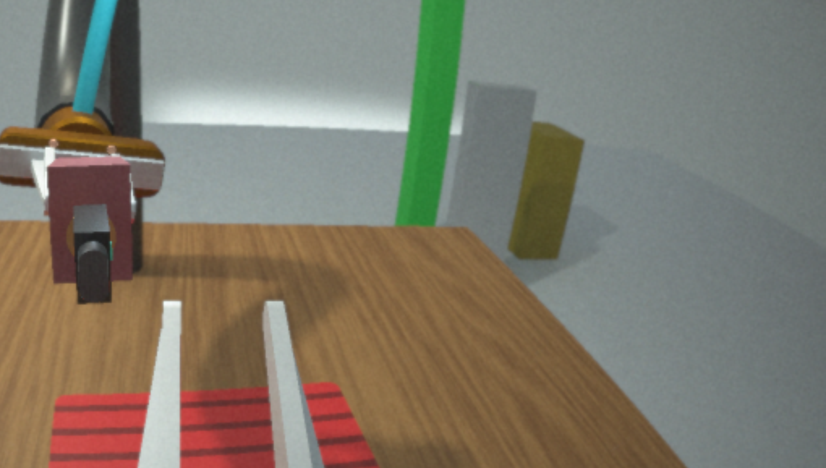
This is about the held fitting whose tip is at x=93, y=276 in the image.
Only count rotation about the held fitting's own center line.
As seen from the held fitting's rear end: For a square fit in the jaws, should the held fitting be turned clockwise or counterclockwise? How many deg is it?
counterclockwise, 8 deg
